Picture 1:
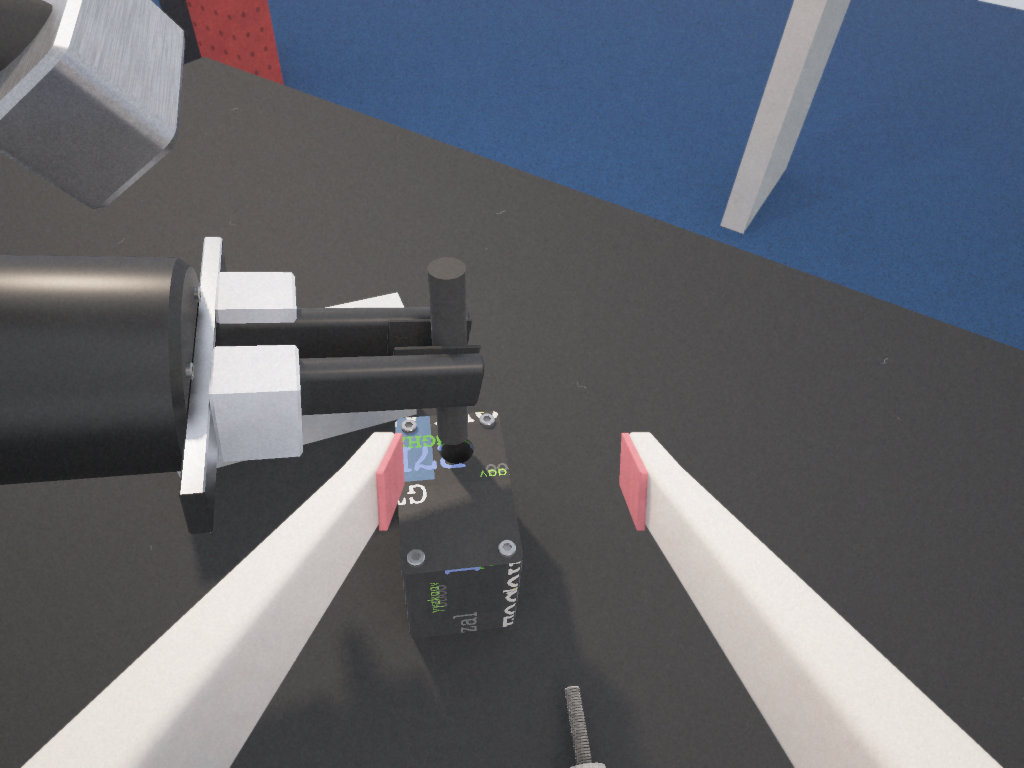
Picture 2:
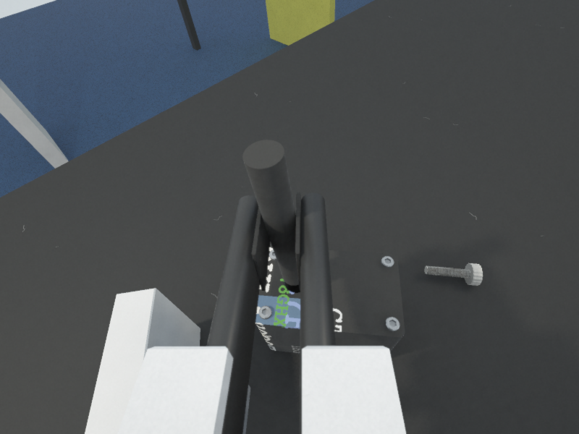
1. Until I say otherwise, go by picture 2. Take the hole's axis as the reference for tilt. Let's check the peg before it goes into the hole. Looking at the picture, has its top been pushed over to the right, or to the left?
Left

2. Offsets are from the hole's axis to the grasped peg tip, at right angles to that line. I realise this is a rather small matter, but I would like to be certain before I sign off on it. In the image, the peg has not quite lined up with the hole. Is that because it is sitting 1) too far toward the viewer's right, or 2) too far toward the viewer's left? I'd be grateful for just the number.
2

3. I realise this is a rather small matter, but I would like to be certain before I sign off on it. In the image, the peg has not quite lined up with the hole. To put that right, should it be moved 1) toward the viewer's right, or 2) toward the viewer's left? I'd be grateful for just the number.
1

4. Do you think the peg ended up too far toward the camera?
Yes
